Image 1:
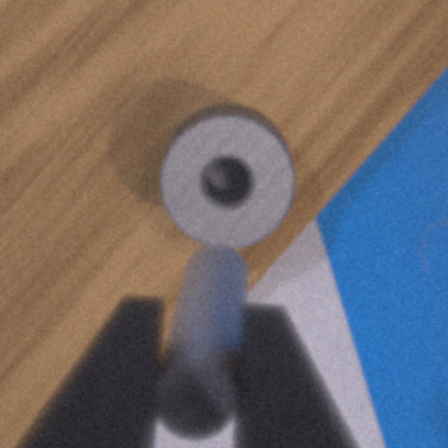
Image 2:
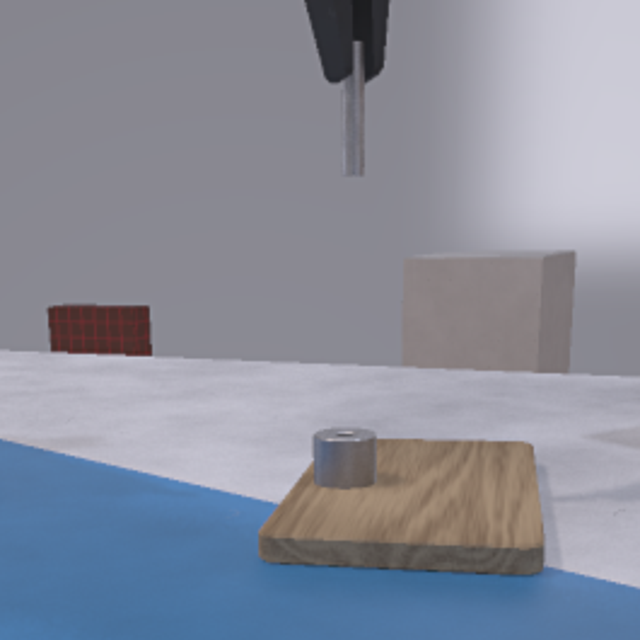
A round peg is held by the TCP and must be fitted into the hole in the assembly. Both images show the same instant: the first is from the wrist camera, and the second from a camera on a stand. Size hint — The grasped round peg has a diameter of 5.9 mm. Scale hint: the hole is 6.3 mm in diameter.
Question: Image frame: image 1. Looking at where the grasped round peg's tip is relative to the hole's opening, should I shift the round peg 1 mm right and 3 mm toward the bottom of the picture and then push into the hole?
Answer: Not yet. Swing the round peg's back end 2° right and 3° toward the top of the picture, pivoting on its tip. Then make that move, and slide it straight in.

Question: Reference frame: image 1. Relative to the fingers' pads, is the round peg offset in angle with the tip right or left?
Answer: Right
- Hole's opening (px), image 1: (227, 182)
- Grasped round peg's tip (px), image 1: (216, 275)
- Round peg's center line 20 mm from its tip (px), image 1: (204, 343)
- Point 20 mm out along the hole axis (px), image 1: (227, 208)
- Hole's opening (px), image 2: (345, 433)
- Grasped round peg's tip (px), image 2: (353, 176)
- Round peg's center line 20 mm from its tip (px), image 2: (353, 96)
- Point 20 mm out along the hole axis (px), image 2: (344, 364)
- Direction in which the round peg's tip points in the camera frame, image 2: [0.02, 0.97, 0.22]
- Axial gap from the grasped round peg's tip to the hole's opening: 71 mm
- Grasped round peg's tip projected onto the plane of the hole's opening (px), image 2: (352, 434)
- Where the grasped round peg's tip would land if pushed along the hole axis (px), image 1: (220, 162)

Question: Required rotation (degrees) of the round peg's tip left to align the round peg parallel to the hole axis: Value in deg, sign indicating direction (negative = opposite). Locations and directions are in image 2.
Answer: 0

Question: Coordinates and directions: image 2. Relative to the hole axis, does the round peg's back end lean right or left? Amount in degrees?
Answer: 0°
